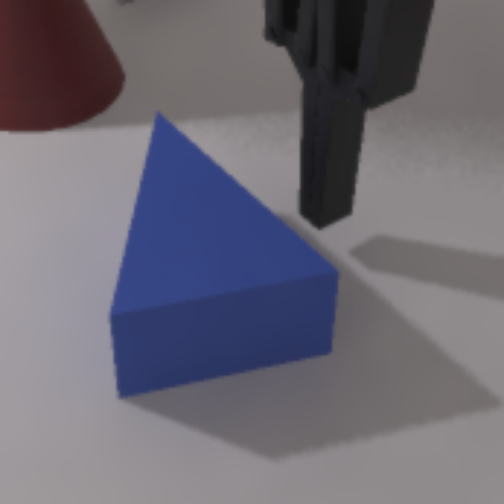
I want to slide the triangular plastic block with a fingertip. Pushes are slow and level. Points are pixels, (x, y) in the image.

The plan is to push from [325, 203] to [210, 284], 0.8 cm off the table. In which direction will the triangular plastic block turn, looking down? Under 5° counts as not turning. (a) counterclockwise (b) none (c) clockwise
b
